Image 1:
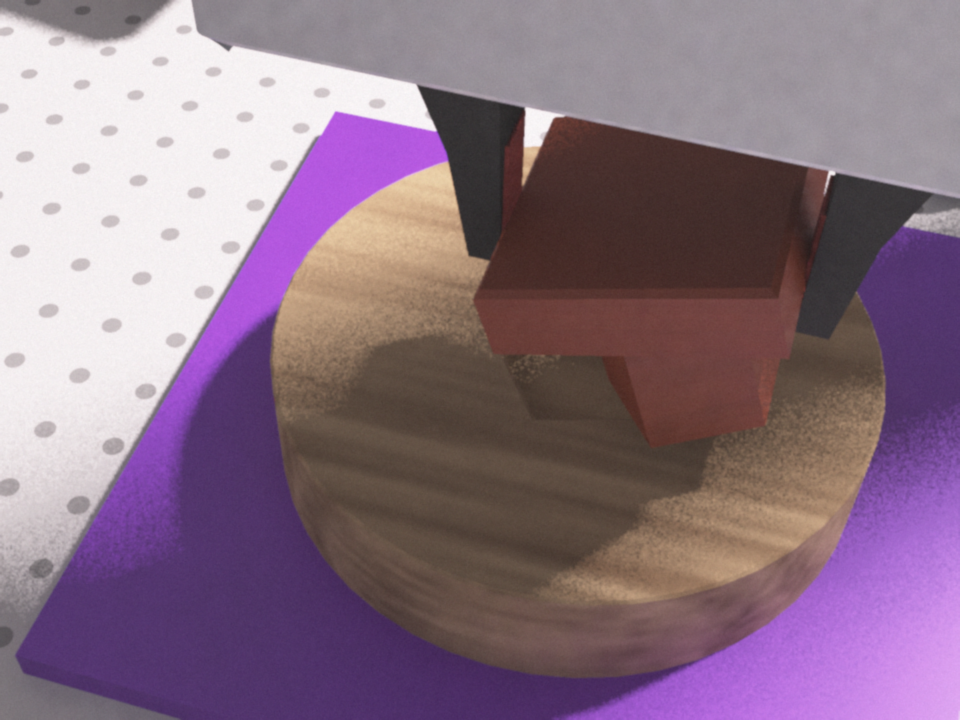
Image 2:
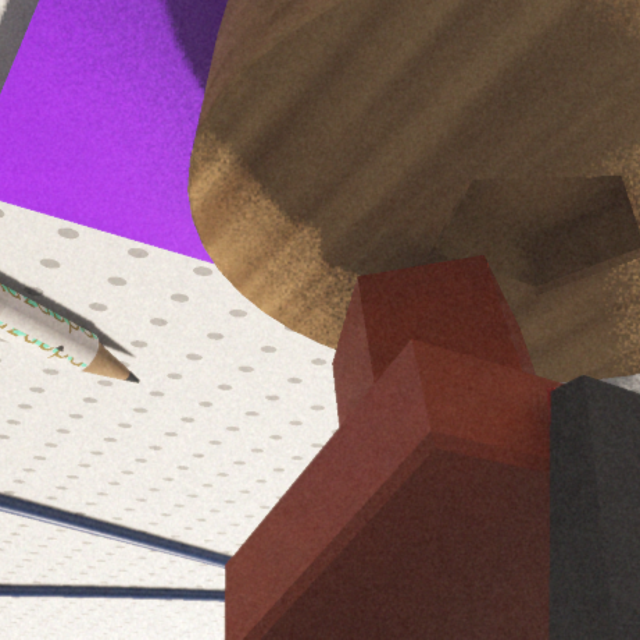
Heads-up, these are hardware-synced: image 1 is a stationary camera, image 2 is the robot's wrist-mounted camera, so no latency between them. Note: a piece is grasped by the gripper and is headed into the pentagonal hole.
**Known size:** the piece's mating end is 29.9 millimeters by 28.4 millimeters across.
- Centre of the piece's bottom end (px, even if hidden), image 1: (699, 387)
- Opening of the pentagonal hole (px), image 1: (588, 355)
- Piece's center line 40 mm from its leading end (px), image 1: (653, 200)
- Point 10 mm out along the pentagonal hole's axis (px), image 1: (592, 316)
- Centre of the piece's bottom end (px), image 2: (424, 318)
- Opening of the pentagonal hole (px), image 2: (541, 236)
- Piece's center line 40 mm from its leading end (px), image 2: (483, 576)
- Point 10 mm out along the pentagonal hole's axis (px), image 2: (547, 297)
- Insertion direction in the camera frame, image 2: [-0.02, -0.78, 0.62]
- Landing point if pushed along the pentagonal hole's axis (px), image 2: (424, 280)
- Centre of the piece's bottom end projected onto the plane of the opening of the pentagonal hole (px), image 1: (694, 412)

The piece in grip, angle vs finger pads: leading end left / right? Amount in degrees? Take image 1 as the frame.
Right, 18°

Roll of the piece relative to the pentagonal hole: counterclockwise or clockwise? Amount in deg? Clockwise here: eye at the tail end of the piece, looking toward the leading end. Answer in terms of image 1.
Clockwise, 1°

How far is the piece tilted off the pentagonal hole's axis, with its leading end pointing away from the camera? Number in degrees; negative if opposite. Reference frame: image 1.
-2

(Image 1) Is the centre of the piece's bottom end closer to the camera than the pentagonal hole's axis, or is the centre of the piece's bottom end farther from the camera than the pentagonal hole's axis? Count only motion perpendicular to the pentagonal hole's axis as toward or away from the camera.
Closer

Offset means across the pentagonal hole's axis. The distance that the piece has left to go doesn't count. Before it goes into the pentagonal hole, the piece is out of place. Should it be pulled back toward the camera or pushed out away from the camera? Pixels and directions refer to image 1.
Pushed out

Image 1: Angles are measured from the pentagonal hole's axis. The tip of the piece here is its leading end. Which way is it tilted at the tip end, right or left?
right

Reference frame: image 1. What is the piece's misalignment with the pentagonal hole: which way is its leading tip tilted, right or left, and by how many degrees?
Right, 18 degrees
